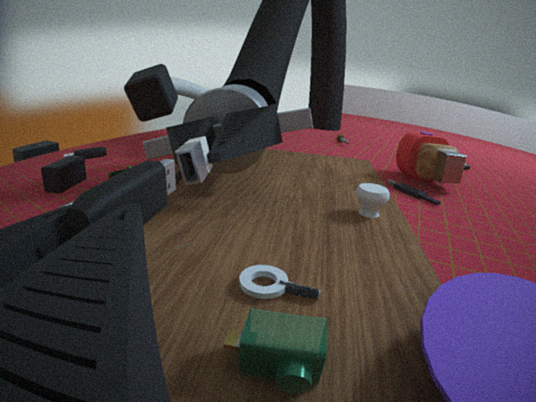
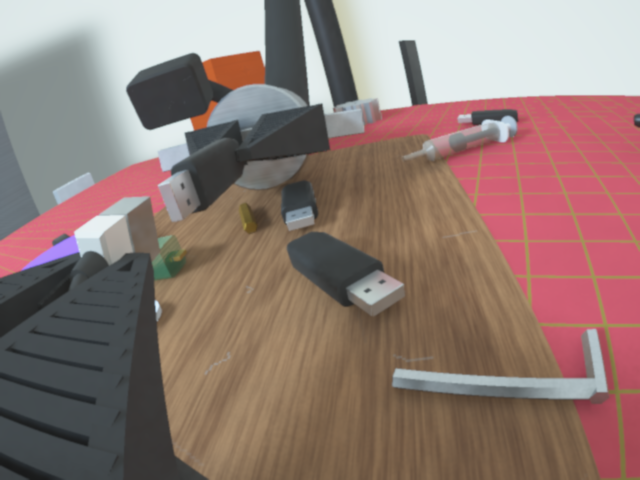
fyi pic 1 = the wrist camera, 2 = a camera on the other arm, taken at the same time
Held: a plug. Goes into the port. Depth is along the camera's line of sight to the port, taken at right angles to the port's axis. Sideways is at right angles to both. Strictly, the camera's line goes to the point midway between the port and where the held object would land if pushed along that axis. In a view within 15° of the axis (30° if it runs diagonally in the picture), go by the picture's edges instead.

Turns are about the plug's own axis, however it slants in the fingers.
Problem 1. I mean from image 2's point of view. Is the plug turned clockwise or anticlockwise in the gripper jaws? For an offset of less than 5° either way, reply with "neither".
neither
